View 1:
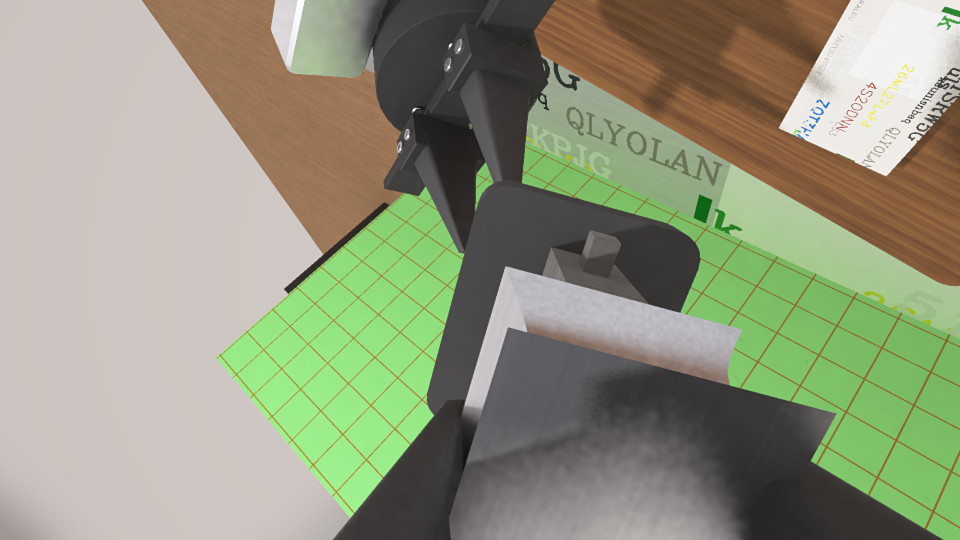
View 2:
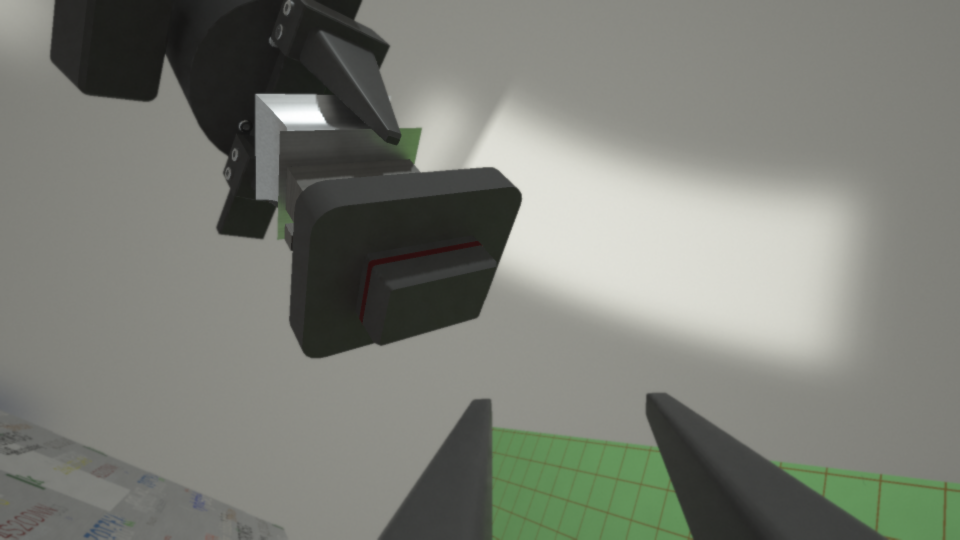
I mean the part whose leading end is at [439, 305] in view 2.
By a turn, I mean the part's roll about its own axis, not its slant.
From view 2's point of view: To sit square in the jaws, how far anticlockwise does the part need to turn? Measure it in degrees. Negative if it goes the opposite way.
-18
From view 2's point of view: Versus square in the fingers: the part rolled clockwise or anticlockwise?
anticlockwise
